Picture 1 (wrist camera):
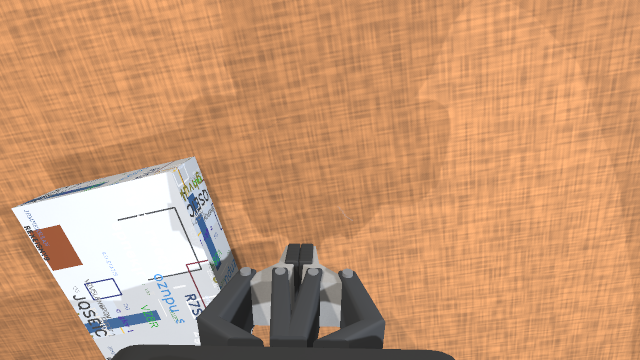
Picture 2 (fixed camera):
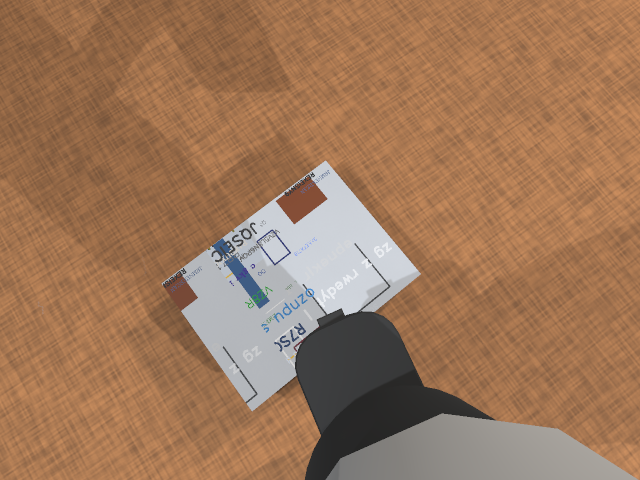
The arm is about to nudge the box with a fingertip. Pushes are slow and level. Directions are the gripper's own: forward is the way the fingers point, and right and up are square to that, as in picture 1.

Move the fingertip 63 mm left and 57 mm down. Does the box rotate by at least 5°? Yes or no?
Yes

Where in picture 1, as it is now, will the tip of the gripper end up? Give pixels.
(195, 344)

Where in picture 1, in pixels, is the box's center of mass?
(153, 271)
